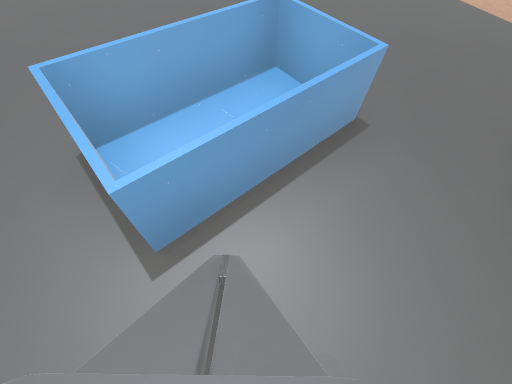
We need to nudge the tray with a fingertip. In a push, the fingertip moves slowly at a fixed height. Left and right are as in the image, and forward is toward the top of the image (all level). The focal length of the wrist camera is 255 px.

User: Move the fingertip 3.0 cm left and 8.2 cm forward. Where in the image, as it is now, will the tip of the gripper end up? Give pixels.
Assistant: (189, 139)

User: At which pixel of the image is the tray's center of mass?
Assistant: (229, 108)

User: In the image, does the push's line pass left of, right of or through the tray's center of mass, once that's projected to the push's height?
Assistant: Left of it

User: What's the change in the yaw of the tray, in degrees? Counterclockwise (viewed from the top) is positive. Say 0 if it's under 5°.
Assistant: -27
